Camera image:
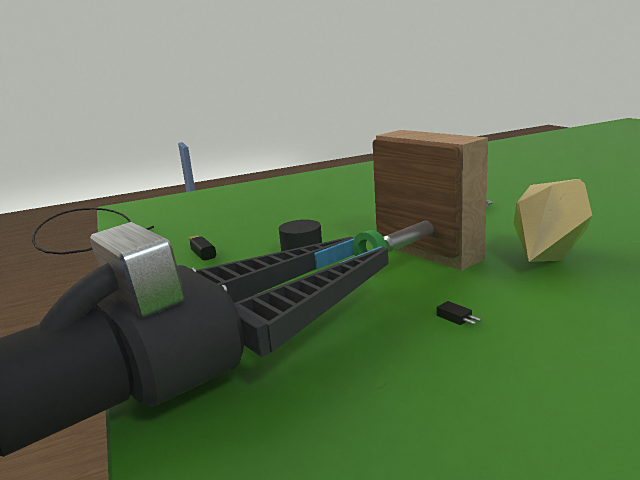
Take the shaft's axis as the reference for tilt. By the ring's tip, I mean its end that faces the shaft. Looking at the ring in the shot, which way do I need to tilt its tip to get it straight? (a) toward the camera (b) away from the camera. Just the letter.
a

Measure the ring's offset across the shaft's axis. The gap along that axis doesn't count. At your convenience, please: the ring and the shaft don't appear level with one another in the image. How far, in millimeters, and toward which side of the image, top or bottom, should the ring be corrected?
Toward the bottom, 2.0 mm
